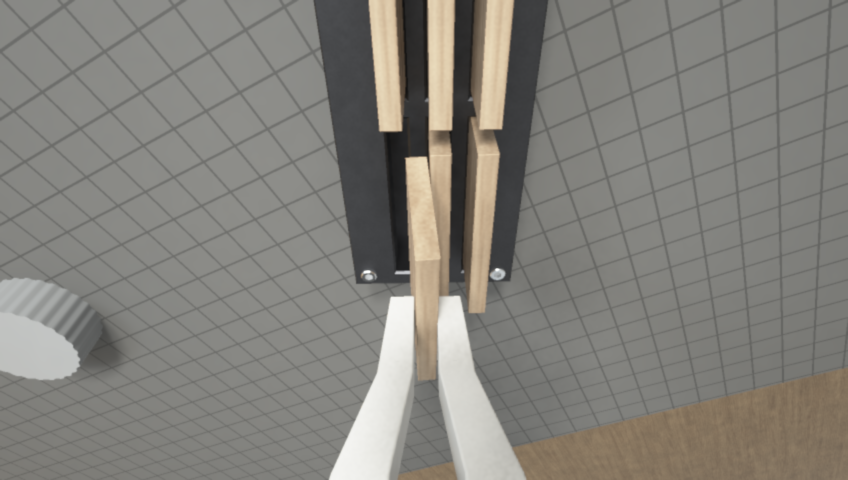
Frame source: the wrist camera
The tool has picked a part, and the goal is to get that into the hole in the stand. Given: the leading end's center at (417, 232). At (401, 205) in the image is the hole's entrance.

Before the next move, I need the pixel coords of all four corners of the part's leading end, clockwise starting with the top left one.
(405, 157), (426, 156), (426, 287), (410, 288)

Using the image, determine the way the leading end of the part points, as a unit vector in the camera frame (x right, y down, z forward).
[-0.08, -0.75, 0.66]

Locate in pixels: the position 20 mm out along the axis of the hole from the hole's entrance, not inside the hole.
(398, 243)

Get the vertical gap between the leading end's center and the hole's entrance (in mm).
12.4

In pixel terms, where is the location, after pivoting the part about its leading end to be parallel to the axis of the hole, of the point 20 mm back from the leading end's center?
(416, 276)

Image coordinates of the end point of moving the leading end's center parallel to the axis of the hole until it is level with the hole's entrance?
(417, 209)

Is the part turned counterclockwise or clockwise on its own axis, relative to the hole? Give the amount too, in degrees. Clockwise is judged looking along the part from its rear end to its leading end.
0°

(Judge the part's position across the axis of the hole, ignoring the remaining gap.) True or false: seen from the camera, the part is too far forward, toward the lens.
False

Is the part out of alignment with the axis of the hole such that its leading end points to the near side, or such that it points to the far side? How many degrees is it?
10° to the near side

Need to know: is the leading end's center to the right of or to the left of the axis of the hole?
Right

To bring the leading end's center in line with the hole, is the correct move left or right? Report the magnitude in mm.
5.6 mm left
